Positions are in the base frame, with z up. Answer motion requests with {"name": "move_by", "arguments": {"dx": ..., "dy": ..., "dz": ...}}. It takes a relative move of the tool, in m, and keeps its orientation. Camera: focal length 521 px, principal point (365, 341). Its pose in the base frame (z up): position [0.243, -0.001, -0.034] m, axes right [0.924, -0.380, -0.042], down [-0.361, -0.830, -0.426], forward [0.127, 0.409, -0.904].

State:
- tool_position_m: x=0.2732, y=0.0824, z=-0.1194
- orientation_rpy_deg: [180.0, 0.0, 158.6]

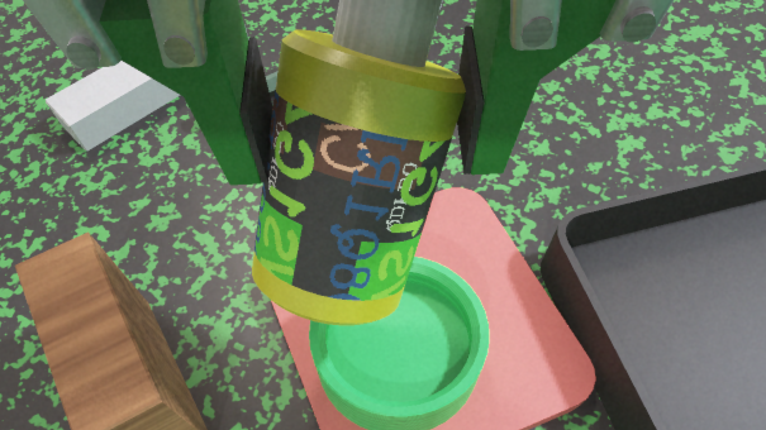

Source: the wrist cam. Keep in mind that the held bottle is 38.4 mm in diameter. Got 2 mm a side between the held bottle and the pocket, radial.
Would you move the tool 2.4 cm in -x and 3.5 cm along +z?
{"name": "move_by", "arguments": {"dx": -0.0240, "dy": 0.0000, "dz": 0.0350}}
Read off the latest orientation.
[180.0, 0.0, 158.6]
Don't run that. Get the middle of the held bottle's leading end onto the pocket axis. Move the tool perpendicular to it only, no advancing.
{"name": "move_by", "arguments": {"dx": 0.0162, "dy": -0.0100, "dz": 0.0000}}
